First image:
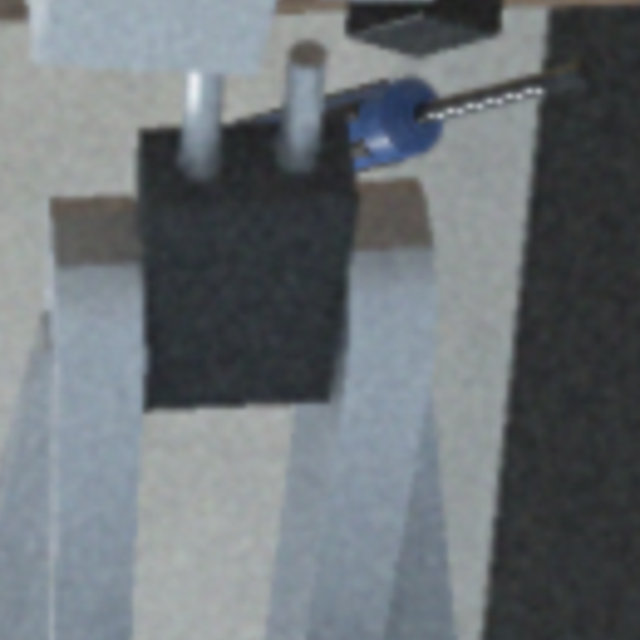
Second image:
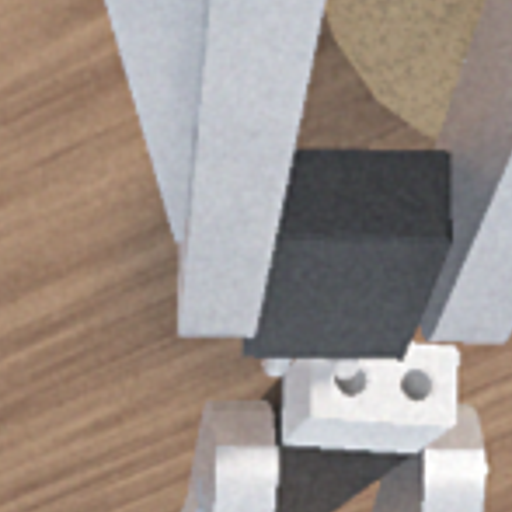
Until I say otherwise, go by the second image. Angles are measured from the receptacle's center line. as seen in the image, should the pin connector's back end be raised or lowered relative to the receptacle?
it should be lowered.

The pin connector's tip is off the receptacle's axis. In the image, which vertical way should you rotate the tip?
Up

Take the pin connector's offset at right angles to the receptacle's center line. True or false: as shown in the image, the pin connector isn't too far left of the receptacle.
False

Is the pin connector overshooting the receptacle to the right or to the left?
left

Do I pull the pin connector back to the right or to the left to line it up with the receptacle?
right

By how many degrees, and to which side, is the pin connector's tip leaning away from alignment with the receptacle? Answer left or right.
8 degrees, right
